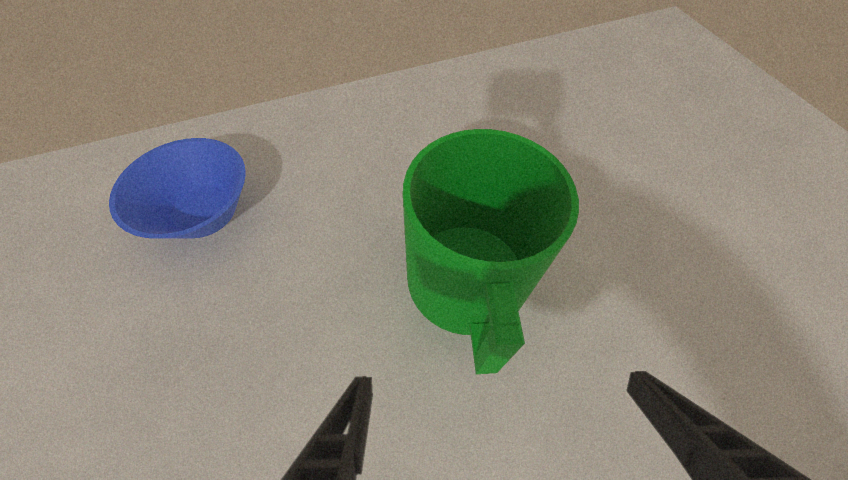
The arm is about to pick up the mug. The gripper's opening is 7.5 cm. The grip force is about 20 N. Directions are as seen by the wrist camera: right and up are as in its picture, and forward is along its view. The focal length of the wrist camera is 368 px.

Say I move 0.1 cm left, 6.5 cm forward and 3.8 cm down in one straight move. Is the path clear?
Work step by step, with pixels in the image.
Path of the gripper's tip: (501, 383) to (469, 411)
Height above the table: 12.1 cm to 4.5 cm
Nothing is in the way.
Answer: Yes.

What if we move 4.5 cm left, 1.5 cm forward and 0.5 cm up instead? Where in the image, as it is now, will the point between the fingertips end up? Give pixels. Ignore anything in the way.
(356, 351)

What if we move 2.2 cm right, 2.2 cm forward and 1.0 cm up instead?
(549, 330)

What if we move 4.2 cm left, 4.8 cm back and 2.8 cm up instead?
(301, 323)

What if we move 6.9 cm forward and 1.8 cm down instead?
(471, 364)
